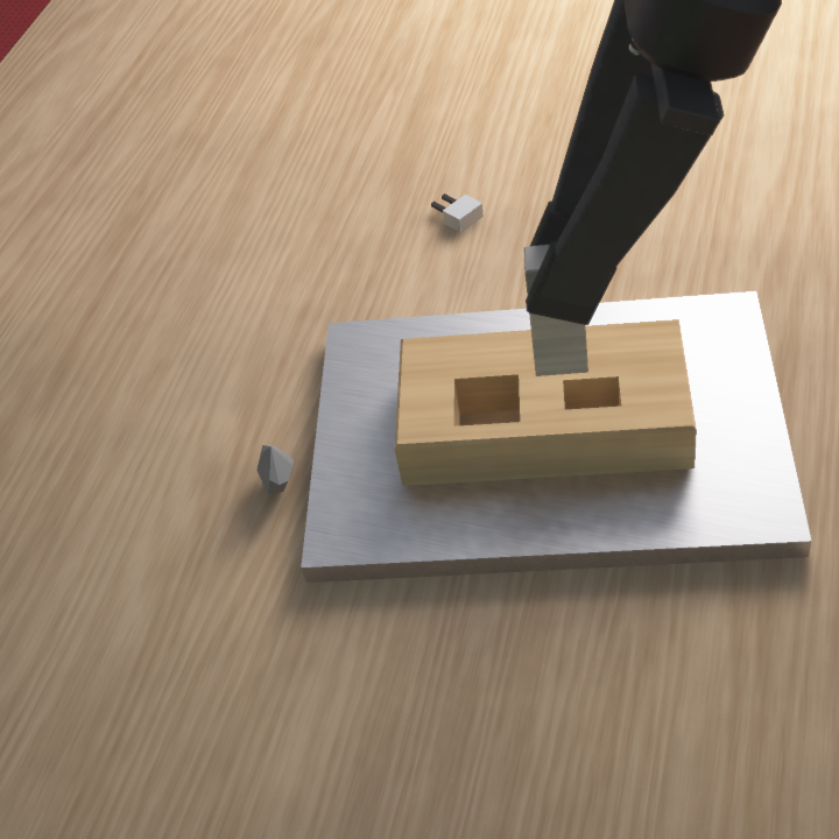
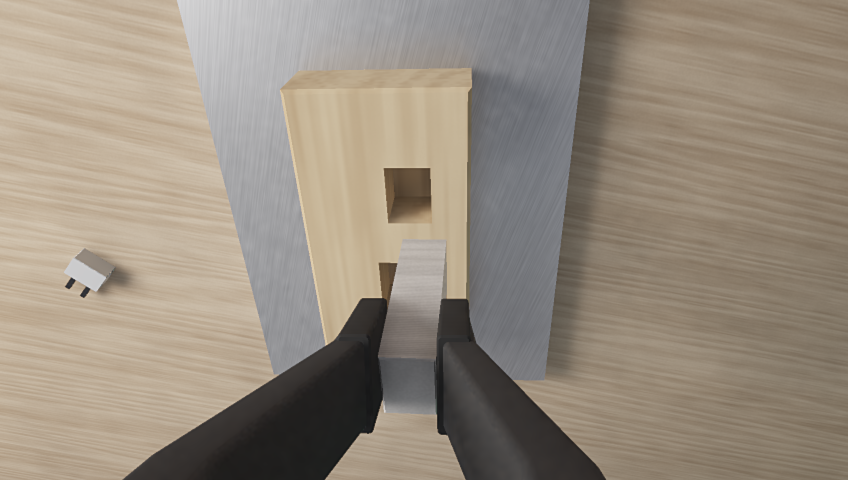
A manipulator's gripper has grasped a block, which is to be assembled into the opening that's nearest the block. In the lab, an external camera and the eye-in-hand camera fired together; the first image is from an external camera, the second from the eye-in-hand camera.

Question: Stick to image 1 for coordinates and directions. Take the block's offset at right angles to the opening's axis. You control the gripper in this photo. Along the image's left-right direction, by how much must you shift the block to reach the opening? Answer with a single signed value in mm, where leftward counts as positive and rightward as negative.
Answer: -11.6 mm
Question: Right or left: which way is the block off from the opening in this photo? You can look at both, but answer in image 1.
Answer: It's off to the left.
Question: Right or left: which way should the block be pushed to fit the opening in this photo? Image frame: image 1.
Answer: It should be pushed to the right.
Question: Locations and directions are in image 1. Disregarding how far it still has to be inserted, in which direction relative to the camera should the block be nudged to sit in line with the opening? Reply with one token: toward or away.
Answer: away
